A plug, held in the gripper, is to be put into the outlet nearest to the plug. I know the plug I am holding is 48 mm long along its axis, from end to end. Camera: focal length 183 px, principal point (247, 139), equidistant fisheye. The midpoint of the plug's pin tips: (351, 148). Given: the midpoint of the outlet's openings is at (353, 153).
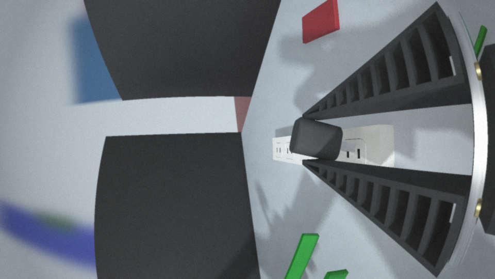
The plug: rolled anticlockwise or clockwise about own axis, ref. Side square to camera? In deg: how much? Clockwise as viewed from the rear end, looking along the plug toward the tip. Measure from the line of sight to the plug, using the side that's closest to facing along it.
Anticlockwise, 5°
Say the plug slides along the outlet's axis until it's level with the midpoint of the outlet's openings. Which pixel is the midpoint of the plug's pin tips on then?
(353, 148)
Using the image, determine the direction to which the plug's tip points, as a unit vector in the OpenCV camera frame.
[0.98, 0.22, -0.05]
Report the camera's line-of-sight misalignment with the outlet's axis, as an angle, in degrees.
45°
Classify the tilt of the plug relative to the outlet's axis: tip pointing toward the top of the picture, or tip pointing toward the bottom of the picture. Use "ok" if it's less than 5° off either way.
Down
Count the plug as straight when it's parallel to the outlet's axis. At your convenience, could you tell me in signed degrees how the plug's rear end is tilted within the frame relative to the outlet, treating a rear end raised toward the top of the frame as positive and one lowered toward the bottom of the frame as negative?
+16°
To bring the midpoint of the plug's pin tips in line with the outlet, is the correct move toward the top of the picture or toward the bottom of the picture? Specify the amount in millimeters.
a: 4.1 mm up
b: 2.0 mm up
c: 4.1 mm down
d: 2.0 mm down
c
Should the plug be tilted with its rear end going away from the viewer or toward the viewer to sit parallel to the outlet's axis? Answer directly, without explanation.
Toward
